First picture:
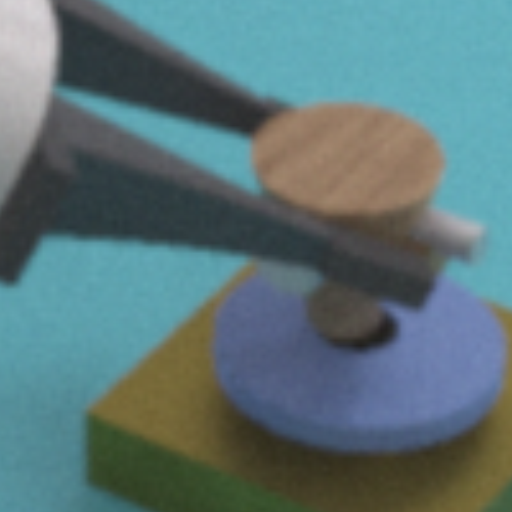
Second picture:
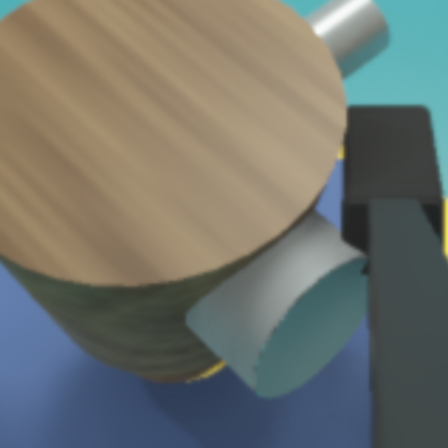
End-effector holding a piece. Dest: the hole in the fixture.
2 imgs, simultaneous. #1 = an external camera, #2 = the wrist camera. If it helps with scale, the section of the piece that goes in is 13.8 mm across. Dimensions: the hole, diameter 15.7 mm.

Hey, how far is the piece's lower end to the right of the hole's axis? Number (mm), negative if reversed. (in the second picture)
-0.7
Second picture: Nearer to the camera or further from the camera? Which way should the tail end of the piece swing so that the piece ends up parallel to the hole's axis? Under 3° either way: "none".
none
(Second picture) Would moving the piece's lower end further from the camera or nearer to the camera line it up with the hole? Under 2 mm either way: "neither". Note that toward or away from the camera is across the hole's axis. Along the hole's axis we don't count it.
Further
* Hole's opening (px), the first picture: [356, 326]
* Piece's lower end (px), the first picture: [342, 316]
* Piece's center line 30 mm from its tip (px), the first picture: [346, 177]
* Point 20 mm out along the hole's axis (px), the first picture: [360, 232]
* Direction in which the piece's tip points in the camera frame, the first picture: [0.02, 0.93, 0.37]
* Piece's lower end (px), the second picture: [174, 325]
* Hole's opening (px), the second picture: [179, 315]
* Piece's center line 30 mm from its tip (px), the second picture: [147, 142]
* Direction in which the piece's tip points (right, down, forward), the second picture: [-0.02, 0.68, 0.73]
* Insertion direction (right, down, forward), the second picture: [0.00, 0.69, 0.73]
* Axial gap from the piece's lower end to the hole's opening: 2.4 mm
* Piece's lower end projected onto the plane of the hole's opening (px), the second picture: [176, 337]
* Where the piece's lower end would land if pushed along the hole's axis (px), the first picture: [342, 327]
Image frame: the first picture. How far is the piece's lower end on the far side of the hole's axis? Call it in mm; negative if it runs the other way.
-0.7
